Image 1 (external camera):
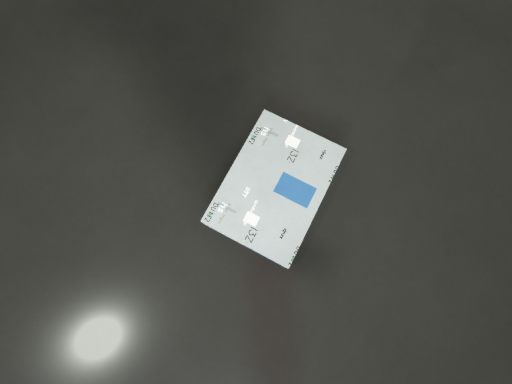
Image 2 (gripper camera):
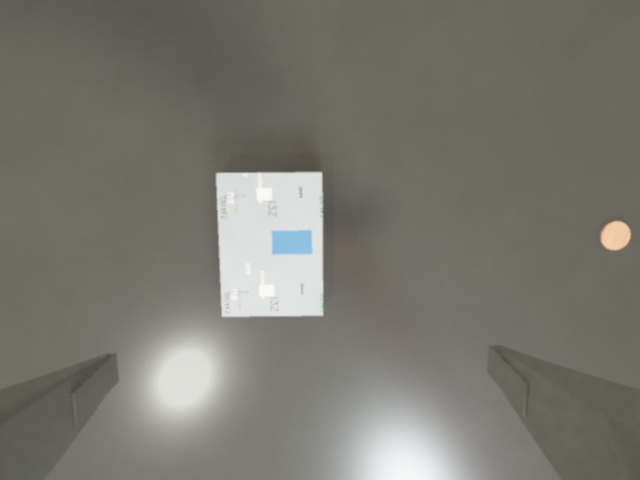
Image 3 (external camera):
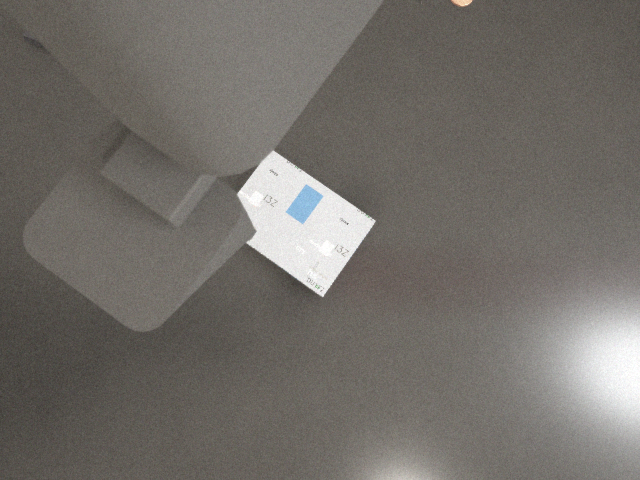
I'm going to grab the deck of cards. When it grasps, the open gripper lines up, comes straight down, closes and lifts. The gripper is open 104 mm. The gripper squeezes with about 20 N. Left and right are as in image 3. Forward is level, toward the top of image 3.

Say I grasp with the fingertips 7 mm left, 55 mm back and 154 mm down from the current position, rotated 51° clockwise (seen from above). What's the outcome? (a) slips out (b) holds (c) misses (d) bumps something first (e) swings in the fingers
a
